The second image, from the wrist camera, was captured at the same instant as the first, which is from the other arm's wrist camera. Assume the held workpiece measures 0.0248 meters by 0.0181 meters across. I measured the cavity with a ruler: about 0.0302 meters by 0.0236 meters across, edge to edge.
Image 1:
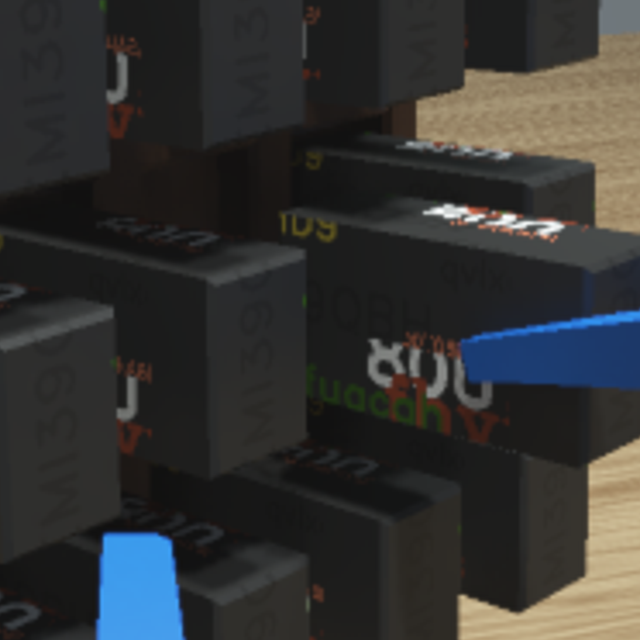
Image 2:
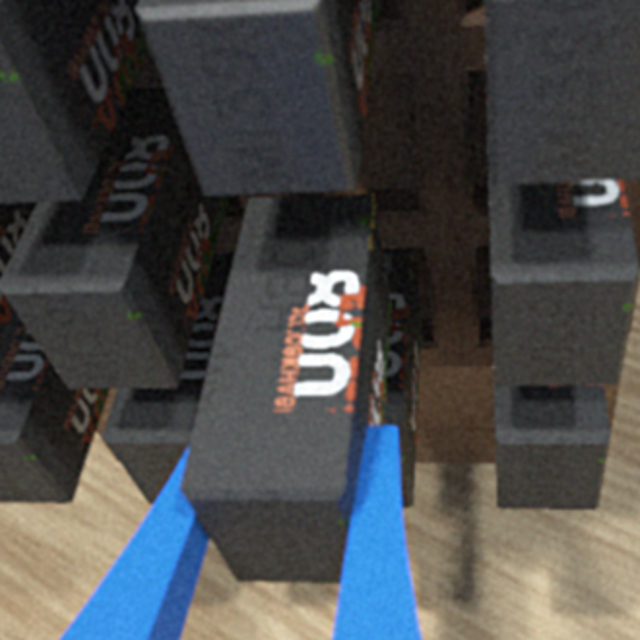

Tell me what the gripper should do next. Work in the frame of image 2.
It's lined up and straight, so slide it straight in.
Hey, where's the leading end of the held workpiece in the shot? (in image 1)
(317, 287)
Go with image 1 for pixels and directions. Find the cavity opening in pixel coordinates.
(204, 259)
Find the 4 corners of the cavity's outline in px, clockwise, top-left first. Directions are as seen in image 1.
(146, 172), (254, 147), (257, 339), (152, 376)
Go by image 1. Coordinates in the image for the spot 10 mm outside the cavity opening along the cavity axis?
(255, 270)
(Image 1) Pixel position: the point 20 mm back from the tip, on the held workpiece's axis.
(439, 313)
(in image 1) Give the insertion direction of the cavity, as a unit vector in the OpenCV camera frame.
[-0.66, -0.12, 0.74]
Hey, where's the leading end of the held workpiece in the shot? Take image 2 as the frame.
(325, 250)
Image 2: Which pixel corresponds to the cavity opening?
(344, 154)
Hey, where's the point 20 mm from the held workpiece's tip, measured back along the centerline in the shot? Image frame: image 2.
(309, 357)
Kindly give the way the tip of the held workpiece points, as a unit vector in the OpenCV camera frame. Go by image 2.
[0.06, -0.74, 0.67]
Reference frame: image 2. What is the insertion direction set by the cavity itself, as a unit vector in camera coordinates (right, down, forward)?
[0.07, -0.74, 0.67]
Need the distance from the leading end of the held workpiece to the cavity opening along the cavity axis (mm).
22
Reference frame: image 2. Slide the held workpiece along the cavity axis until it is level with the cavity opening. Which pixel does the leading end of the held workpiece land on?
(339, 156)
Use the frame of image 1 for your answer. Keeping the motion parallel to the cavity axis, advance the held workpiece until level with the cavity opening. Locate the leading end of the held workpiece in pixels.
(199, 262)
